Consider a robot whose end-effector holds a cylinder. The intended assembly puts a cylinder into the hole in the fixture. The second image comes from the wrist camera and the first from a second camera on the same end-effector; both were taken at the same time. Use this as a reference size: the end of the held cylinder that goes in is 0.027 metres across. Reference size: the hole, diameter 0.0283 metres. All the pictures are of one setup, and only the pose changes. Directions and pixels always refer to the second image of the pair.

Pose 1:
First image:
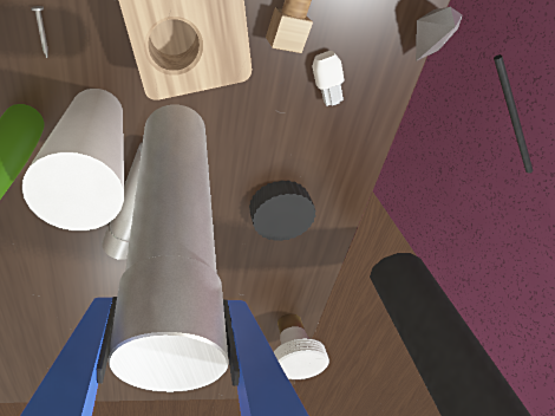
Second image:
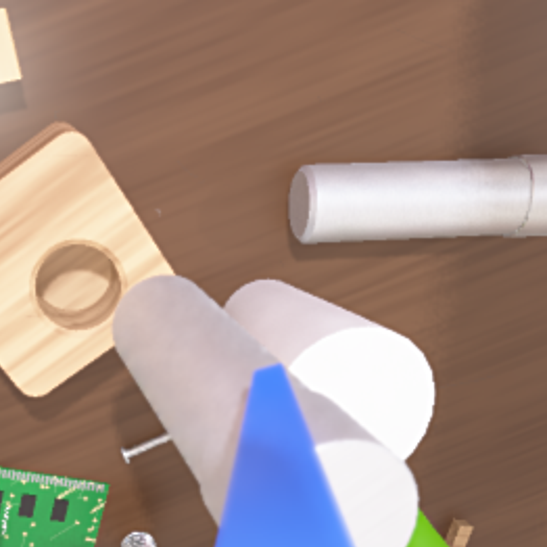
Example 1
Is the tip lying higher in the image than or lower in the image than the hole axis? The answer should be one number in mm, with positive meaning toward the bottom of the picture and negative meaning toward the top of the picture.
-5.0
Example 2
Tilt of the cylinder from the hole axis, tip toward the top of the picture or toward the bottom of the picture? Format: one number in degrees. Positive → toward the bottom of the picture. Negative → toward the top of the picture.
-1
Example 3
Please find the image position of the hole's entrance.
(78, 289)
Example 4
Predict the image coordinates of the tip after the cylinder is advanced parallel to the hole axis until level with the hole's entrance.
(127, 272)

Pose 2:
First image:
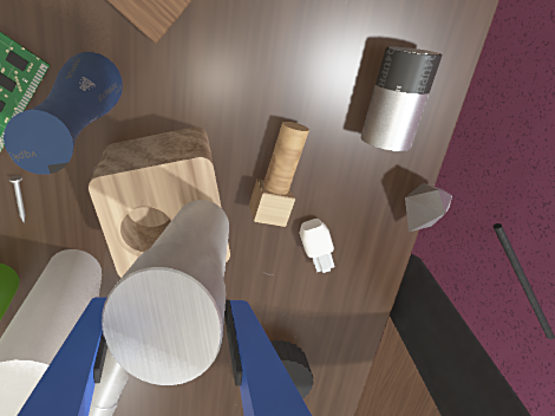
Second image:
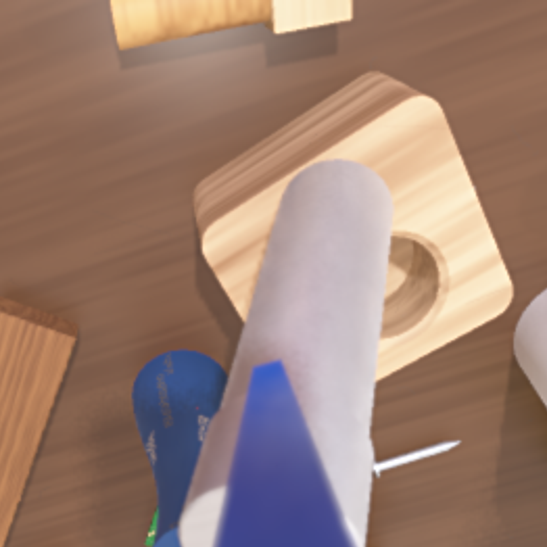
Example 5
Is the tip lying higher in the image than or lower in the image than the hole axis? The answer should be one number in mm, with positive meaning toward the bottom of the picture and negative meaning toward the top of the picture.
-23.4
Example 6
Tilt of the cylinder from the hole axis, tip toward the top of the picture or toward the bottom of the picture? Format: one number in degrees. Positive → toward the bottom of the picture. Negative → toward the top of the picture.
-15
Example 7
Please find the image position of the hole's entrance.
(388, 292)
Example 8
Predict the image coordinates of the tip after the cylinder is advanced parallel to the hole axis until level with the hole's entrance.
(329, 201)
